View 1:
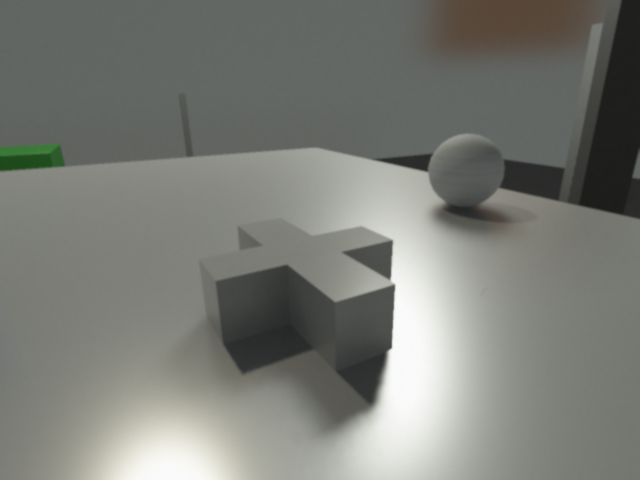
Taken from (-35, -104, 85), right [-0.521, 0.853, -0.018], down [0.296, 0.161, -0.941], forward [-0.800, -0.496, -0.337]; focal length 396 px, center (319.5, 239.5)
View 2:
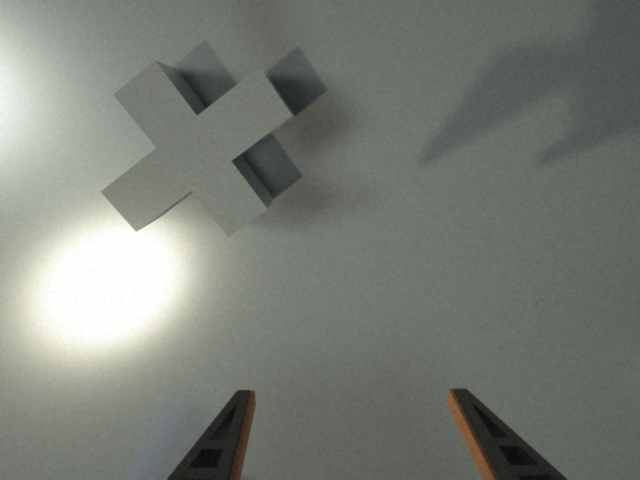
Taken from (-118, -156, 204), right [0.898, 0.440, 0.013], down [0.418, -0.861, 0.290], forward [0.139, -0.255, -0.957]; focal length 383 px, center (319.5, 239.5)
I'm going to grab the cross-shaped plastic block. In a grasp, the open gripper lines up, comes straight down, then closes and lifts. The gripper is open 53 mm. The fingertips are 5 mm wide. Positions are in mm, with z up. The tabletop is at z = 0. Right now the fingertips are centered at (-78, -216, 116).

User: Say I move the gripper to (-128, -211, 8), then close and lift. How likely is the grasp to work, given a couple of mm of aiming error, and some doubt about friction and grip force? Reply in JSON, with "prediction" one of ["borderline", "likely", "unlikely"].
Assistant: {"prediction": "unlikely"}

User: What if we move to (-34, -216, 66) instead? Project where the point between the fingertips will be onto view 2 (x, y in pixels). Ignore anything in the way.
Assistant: (434, 353)

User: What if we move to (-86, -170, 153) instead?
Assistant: (470, 311)

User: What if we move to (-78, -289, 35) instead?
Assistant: (273, 397)

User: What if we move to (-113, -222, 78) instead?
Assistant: (248, 302)
